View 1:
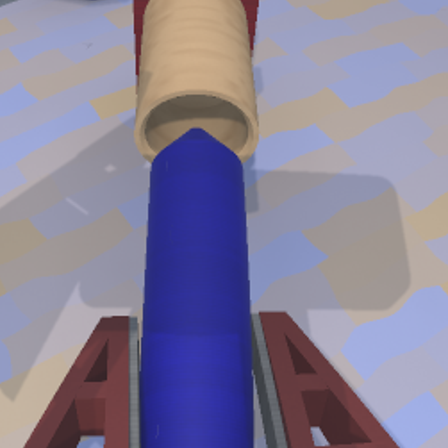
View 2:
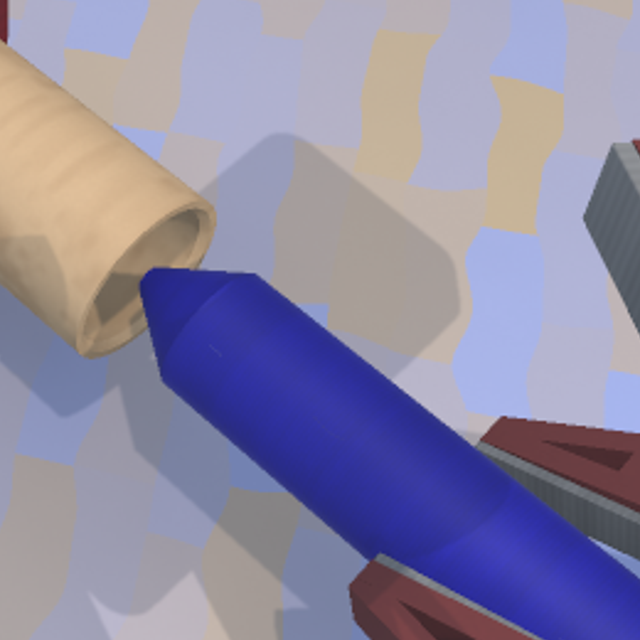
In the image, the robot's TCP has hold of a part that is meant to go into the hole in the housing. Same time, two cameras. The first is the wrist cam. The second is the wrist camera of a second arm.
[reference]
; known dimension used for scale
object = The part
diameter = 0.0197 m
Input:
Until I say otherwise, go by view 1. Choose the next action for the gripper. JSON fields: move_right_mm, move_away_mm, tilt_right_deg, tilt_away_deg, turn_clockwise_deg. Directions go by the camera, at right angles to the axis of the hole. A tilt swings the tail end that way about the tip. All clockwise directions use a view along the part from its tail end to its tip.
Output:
{"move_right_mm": 0.0, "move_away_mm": 1.1, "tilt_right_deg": 0, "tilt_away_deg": 0, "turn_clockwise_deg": 0}
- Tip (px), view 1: (196, 133)
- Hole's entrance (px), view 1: (196, 136)
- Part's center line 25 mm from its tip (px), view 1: (197, 220)
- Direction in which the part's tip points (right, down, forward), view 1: [0.04, -0.90, 0.43]
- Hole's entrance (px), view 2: (147, 281)
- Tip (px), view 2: (148, 278)
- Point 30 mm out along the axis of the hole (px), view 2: (311, 418)
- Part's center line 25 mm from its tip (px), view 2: (284, 390)
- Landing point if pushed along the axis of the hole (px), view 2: (147, 277)
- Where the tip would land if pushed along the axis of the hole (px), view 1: (196, 133)
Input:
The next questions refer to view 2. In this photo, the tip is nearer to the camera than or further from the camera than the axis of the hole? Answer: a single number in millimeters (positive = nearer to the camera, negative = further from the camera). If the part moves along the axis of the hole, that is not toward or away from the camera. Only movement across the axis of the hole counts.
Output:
1.0
